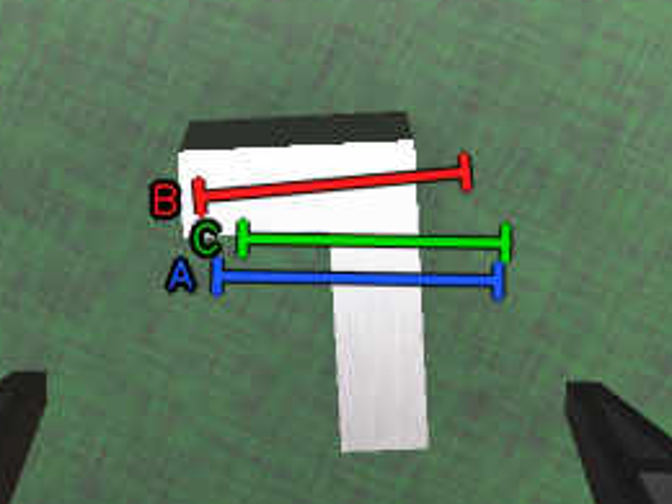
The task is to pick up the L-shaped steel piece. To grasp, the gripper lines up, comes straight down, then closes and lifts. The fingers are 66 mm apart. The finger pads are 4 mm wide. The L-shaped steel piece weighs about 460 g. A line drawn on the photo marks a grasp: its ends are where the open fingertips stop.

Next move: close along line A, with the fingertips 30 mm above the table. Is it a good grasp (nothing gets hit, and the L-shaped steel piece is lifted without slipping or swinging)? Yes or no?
No
